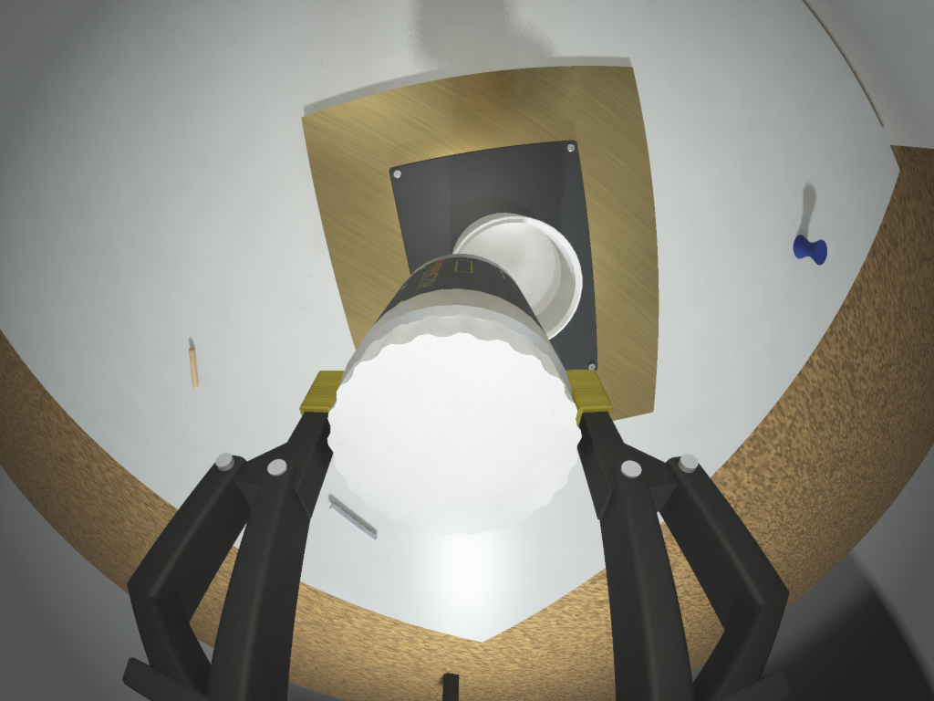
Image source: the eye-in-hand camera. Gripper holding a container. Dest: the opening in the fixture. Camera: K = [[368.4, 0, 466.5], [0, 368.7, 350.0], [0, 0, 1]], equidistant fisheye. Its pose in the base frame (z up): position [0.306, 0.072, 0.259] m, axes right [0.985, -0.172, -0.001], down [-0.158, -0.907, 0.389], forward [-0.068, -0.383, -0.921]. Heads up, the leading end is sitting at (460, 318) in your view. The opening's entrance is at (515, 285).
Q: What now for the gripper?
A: Shift the container 28 mm to the right and 12 mm toward the top of the picture. Then slide it straight in.
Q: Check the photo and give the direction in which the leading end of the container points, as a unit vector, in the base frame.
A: [0.00, 0.00, -1.00]
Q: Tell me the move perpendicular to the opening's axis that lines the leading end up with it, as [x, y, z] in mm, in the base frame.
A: [29.9, 7.3, 0.0]
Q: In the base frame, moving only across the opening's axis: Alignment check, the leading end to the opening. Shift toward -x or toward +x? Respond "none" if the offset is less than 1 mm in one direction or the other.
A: +x
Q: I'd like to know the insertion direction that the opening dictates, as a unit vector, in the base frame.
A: [0.00, 0.00, -1.00]
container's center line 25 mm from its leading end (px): (459, 337)
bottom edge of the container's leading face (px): (460, 373)
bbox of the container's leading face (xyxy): [399, 257, 521, 373]
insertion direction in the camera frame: [0.00, -0.39, 0.92]
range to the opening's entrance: 19.1 cm
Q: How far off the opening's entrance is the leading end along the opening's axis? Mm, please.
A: Unclear from nearly end-on: probably 3 to 23 mm. A side view would help.
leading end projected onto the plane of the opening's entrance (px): (461, 308)
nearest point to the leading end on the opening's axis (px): (520, 293)
